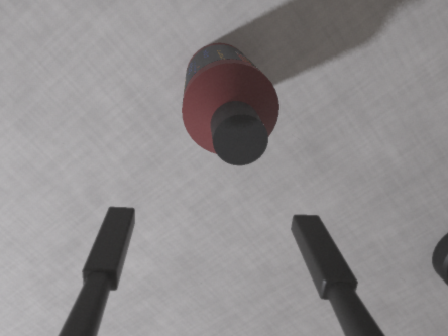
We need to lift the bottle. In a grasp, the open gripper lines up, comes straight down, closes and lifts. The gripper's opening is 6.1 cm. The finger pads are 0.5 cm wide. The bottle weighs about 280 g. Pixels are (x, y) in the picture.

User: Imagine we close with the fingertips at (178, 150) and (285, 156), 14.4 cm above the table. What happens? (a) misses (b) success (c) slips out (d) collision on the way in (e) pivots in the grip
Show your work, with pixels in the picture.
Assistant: Way in: clear.
The fingers overlap it by 1.8 cm from their tips.
They meet a corner or a slope.
That's too steep for friction to hold.
Answer: c
